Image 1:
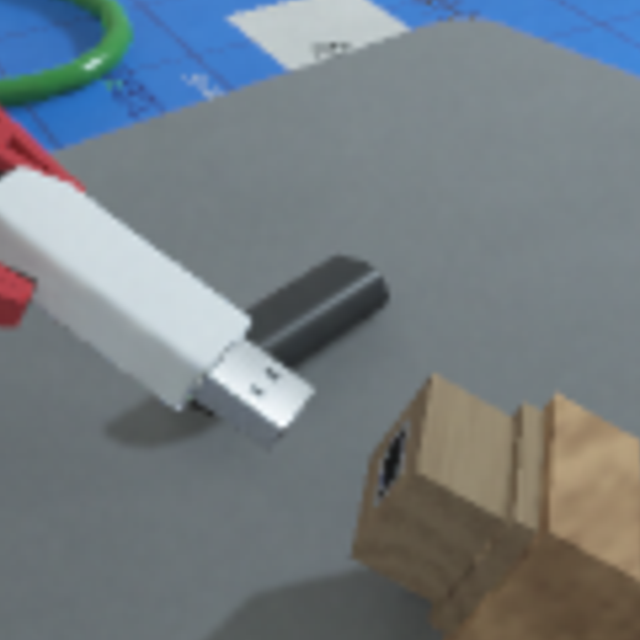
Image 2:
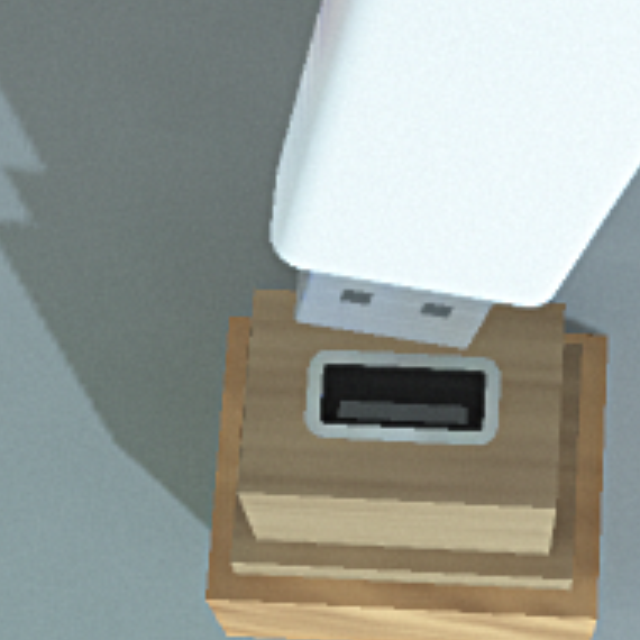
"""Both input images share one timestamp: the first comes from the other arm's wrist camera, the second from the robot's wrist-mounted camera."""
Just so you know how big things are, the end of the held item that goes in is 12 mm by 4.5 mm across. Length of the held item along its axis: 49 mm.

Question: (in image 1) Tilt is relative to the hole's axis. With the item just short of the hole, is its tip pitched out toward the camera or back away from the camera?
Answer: Out toward the camera
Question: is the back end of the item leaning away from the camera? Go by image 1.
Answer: yes
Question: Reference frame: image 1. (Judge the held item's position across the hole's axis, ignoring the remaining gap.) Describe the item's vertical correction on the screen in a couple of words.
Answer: Move it up
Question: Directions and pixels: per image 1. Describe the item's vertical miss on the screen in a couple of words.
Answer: Too far down
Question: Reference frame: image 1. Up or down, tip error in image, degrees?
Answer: Down 6°
